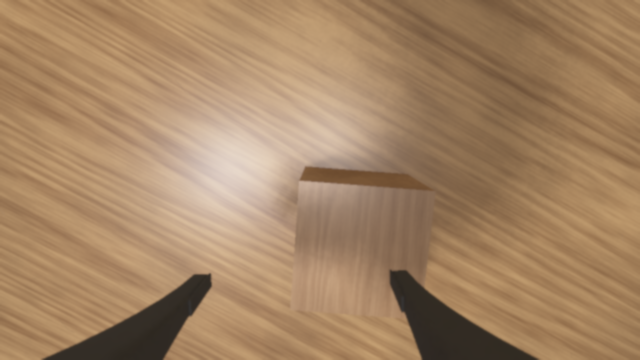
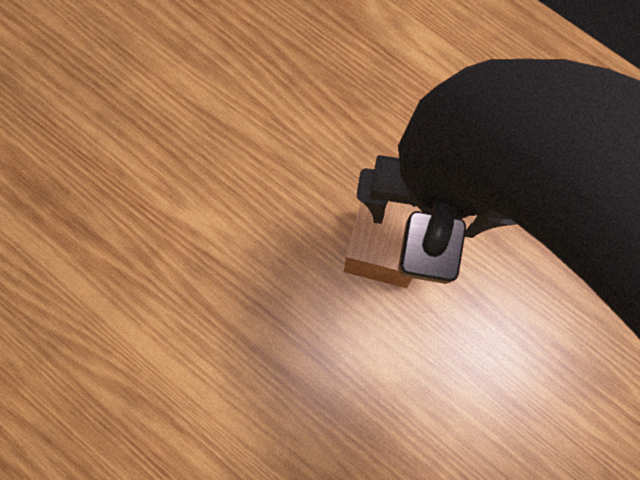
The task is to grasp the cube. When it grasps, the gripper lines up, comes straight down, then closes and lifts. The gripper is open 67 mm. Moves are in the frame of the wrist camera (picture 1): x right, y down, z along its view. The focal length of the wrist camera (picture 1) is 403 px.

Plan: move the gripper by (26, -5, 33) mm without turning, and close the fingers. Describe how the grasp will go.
It's held firmly, and lifts cleanly.

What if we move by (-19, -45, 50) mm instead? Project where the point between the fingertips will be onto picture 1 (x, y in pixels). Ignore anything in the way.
(267, 163)

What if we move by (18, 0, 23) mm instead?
(345, 265)

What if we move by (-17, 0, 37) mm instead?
(268, 258)

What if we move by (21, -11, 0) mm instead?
(354, 249)

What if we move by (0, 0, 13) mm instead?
(301, 270)

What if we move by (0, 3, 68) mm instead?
(306, 253)

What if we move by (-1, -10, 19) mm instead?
(299, 244)
